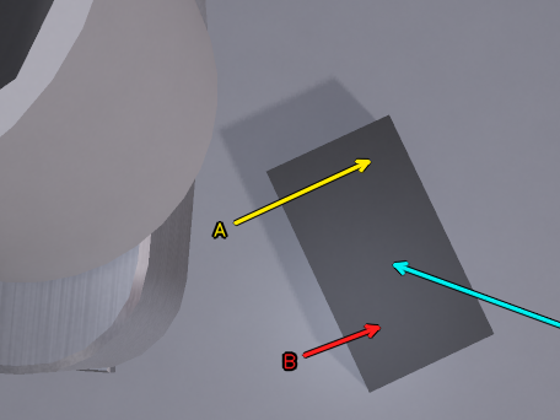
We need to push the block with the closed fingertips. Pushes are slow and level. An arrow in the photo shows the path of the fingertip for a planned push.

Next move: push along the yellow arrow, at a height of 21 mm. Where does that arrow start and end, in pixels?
From [235, 222] to [367, 161]

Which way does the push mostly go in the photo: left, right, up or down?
right

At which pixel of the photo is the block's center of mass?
[378, 255]

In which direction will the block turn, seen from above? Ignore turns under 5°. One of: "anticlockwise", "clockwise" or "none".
clockwise
